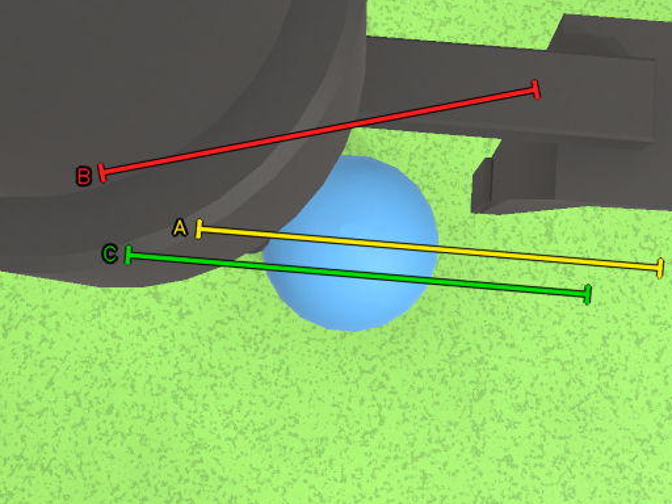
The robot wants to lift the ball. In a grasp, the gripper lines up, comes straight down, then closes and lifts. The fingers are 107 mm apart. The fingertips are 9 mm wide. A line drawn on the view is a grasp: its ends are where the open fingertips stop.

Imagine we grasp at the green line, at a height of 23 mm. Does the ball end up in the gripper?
Yes.
